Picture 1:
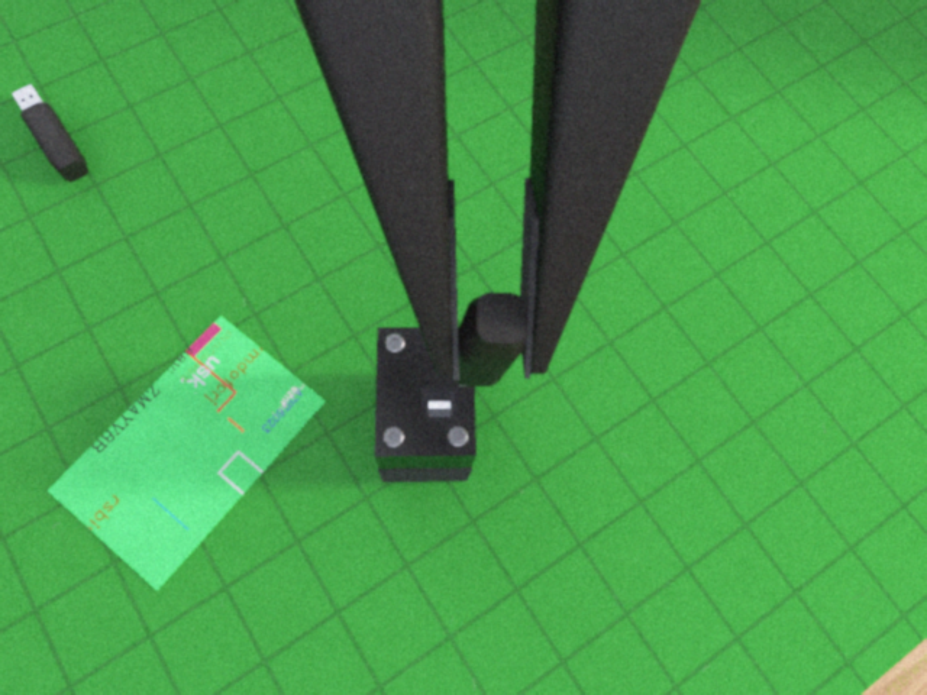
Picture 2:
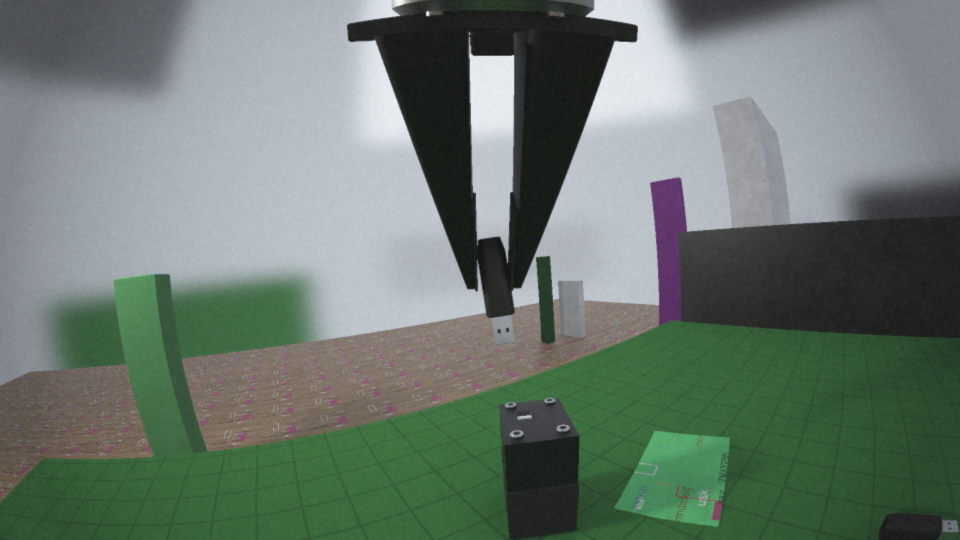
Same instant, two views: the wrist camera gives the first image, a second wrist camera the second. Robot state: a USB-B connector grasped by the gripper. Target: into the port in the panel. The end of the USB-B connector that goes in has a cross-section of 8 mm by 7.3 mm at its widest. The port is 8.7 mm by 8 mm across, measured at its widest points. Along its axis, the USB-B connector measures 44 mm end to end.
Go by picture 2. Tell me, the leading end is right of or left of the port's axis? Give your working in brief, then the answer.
Leading end at [504, 342], port at [524, 415]
Gap along the axis ≈ 35.5 mm
Pushed straight in, it lands at [509, 416]
Its miss has a component of 14.5 px left
Scale that way ≈ 2.21 px/mm
Offset = 14.5 / 2.21 = 6.6 mm
So: Left
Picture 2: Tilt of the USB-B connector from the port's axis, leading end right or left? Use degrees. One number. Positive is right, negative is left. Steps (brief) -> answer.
Leading end at [504, 342]
30 mm back along its center line: [494, 272]
If it were straight, that would be at [499, 272]
The difference has a component of 5.5 px left
At about 2.39 px/mm, that's 5.5 / 2.39 = 2.3 mm
Its tail end leans asin(2.3 / 30) = 4° that way, so its leading end points right
So: 4
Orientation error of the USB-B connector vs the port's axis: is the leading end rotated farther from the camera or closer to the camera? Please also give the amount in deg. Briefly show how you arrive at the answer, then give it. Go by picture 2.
If it were straight, the USB-B connector would be seen about 76° from end-on
It's seen about 78° from end-on
Its tail end leans 78 - 76 = 2° farther from the camera, so its leading end points closer to the camera
So: 2 deg closer
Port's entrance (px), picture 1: [439, 404]
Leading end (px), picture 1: [469, 372]
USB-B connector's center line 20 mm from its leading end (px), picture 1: [481, 351]
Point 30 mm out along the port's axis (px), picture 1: [442, 377]
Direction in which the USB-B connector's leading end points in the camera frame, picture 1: [-0.13, 0.27, 0.95]
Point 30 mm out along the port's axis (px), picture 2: [520, 353]
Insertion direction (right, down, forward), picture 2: [0.08, 1.00, 0.05]
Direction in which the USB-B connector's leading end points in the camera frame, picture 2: [0.16, 0.99, 0.01]
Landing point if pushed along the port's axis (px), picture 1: [461, 405]
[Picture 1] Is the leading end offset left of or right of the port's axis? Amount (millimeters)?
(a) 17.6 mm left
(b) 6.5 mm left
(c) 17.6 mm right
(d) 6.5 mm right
d
